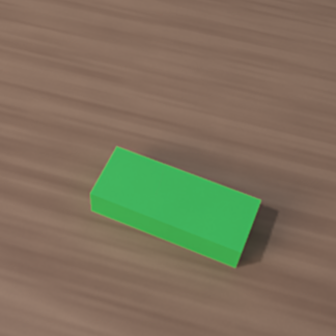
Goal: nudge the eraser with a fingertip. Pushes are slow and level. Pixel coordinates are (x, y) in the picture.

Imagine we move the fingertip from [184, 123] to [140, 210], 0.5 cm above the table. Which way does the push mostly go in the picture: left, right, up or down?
down

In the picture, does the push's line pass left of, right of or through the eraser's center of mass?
Left of it

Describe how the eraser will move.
It slides, and turns counterclockwise by about 40° (seen from above).
